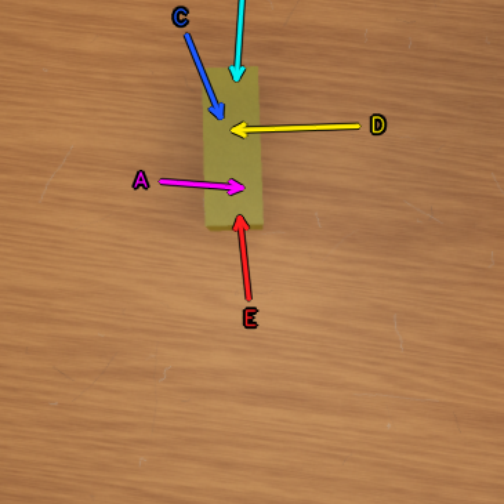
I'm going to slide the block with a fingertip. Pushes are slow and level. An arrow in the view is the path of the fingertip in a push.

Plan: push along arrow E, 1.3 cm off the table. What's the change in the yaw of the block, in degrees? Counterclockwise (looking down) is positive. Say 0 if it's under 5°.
0
